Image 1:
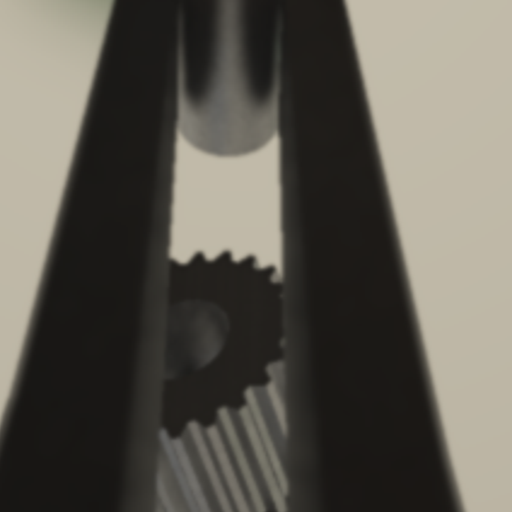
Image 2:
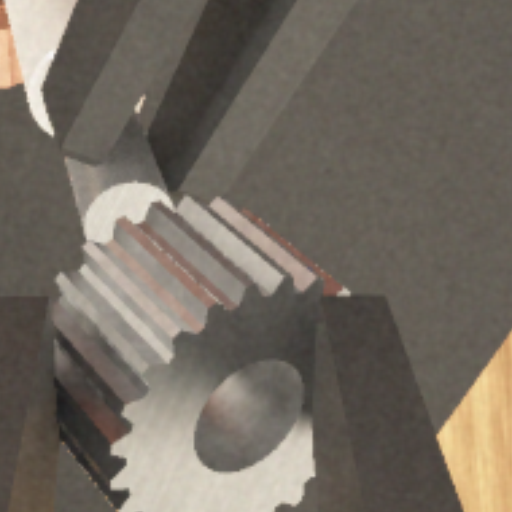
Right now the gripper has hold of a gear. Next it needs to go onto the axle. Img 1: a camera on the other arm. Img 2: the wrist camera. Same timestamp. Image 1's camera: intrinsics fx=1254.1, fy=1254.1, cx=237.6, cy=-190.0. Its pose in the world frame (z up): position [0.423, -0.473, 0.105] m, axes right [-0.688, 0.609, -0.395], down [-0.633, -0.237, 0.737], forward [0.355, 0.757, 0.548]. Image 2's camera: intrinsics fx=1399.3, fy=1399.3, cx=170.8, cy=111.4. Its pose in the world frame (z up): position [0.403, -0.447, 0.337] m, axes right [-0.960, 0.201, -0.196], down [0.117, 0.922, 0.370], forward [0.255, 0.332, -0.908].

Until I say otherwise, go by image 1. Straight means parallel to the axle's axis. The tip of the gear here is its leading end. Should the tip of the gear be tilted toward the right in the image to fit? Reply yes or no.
yes
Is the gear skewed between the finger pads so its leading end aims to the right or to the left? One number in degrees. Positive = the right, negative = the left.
-31
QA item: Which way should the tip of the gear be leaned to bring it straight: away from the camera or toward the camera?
The tip should be leaned 10° toward the camera.
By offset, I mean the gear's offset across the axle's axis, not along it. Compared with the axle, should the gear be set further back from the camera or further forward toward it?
Further back
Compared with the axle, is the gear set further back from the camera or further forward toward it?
Further forward
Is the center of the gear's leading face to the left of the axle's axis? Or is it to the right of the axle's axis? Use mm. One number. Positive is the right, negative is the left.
-5.0
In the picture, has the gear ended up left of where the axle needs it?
Yes
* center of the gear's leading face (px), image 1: [180, 338]
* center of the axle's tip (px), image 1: [228, 119]
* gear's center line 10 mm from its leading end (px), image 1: [207, 404]
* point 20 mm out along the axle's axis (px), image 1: [225, 253]
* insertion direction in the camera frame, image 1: [0.02, -0.86, -0.50]
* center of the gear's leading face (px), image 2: [158, 325]
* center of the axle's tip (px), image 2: [130, 222]
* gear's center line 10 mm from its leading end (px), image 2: [216, 383]
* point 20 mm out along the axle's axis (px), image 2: [163, 326]
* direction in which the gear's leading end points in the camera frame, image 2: [-0.52, -0.40, 0.76]
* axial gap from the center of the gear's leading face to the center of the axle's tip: 28.3 mm
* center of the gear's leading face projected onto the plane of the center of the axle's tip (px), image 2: [110, 175]
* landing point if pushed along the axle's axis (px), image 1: [178, 151]
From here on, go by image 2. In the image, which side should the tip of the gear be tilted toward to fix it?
Right
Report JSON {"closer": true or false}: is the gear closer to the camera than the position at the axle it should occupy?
{"closer": true}
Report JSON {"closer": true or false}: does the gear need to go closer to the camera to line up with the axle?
{"closer": false}
